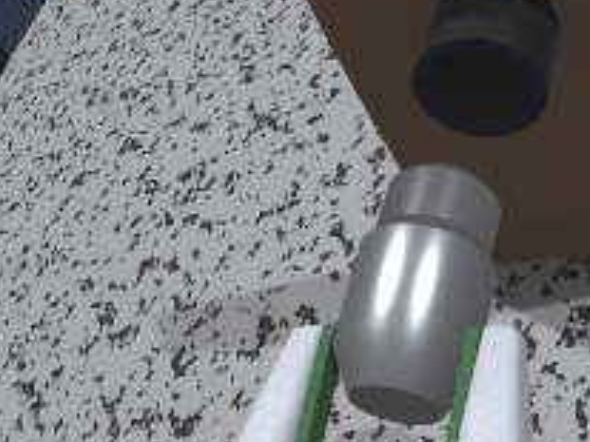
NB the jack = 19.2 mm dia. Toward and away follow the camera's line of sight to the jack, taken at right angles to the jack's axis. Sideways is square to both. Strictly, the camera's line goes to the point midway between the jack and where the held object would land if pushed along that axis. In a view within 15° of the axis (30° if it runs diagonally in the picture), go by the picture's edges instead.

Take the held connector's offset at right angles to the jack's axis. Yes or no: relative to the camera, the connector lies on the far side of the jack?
Yes

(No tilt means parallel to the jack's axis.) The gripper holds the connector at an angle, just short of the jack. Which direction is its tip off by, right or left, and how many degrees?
Right, 3 degrees

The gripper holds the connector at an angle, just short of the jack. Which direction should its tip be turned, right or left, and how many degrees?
Left, 3 degrees

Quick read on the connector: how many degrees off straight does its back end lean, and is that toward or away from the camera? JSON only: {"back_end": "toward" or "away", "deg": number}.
{"back_end": "away", "deg": 4}

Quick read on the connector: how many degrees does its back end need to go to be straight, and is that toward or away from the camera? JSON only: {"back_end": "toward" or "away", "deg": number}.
{"back_end": "toward", "deg": 4}

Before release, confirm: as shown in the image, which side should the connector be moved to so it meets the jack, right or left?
Right

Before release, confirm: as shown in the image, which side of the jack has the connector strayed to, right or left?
Left

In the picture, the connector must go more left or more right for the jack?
More right
